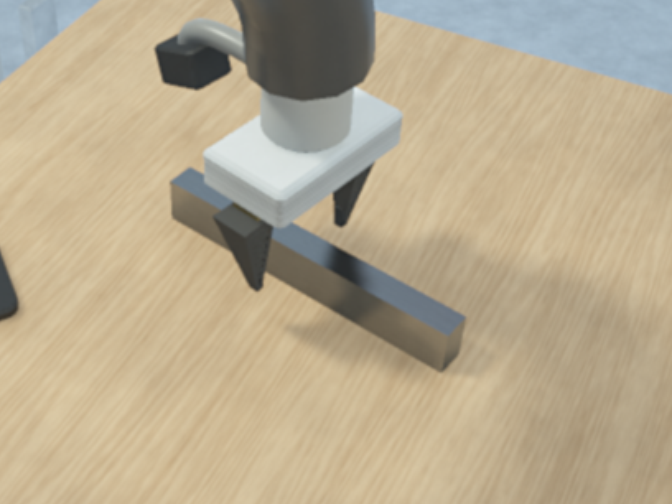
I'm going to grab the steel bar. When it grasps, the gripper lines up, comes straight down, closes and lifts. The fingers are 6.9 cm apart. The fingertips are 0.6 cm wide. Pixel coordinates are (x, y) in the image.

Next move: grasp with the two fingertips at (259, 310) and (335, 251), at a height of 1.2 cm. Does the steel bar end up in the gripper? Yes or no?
Yes
